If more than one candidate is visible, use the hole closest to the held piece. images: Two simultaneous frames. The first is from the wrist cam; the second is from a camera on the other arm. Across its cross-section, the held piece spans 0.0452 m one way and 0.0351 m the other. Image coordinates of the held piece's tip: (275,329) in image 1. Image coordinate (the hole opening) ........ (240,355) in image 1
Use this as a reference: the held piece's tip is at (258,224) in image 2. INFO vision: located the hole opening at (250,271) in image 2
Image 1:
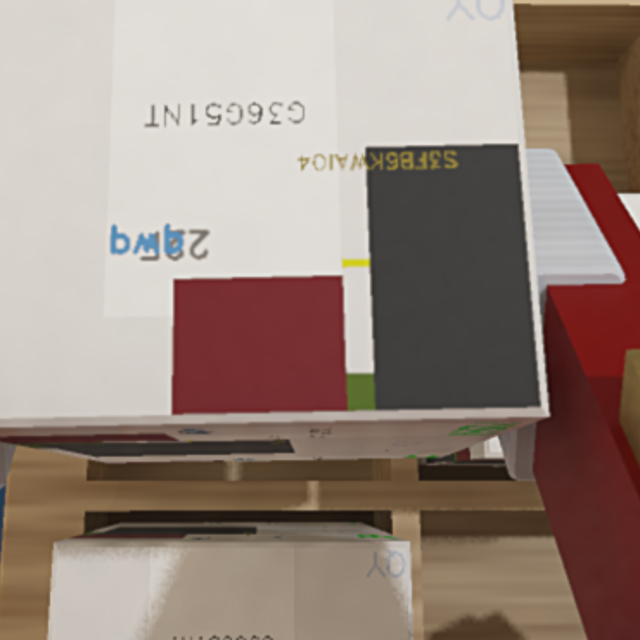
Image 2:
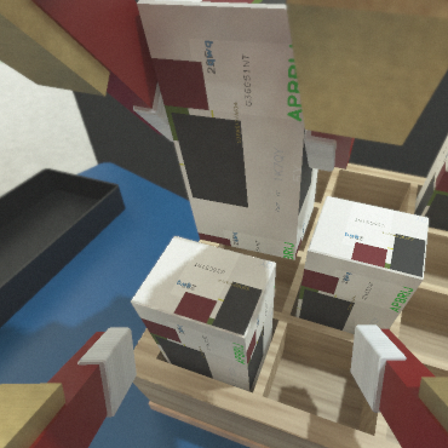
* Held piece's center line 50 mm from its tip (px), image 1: (259,267)
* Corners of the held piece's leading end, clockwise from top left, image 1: (124,215), (423,209), (437,452), (116,459)
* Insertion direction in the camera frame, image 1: [-0.03, 0.35, 0.94]
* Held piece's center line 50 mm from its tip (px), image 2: (251,118)
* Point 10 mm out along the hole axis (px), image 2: (249,260)
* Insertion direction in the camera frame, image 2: [0.02, 0.56, 0.83]
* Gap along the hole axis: 40.2 mm
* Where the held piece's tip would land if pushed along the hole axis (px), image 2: (258,274)
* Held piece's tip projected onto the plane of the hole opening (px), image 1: (272,356)
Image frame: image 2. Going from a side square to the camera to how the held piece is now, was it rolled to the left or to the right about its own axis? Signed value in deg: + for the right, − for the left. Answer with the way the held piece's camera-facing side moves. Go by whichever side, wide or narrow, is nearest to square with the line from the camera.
-21
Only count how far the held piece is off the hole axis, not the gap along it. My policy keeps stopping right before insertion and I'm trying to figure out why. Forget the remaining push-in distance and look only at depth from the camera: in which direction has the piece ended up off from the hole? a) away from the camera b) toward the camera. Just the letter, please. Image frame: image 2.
b
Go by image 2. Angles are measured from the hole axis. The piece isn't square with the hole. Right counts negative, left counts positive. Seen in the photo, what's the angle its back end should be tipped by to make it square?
-2°
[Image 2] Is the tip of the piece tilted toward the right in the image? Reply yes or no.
yes
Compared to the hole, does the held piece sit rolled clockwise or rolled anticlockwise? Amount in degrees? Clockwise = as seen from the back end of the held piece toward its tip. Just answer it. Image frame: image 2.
Anticlockwise, 1°
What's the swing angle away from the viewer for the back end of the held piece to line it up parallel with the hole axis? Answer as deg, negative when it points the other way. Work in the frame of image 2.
-2
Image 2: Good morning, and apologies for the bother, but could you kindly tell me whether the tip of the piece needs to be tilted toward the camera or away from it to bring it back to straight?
Away
